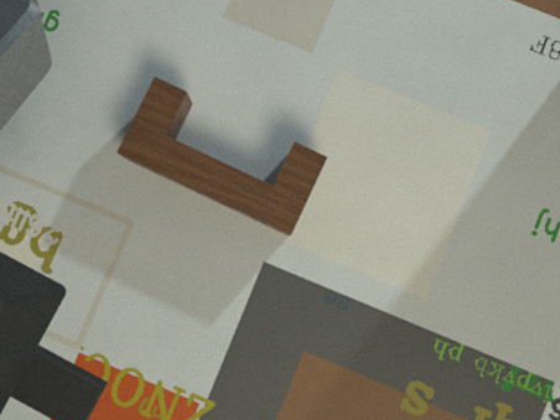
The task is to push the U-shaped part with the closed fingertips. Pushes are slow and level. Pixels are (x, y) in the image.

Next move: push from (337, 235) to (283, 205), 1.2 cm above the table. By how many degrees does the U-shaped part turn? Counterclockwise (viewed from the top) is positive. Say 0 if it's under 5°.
0
